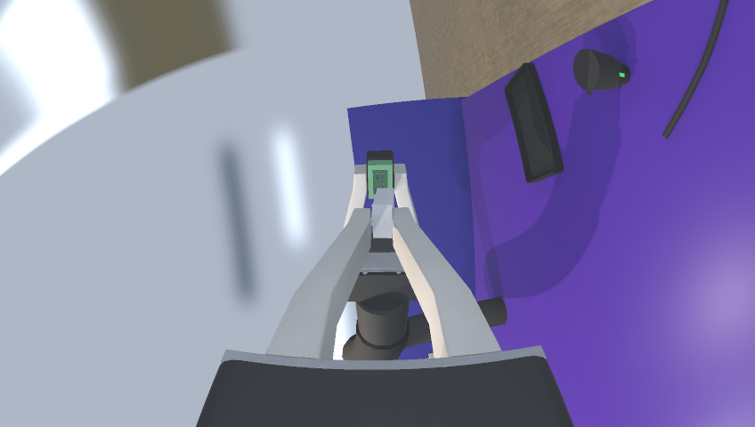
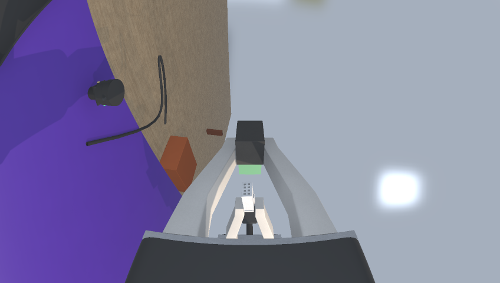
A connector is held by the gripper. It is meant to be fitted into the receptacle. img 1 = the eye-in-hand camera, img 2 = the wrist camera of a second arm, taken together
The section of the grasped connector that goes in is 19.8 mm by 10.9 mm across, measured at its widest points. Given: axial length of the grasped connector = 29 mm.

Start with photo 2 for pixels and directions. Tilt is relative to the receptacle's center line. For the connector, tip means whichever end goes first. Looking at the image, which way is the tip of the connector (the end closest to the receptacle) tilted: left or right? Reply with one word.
left

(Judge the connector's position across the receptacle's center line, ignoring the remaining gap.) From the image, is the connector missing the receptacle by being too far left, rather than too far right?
Yes
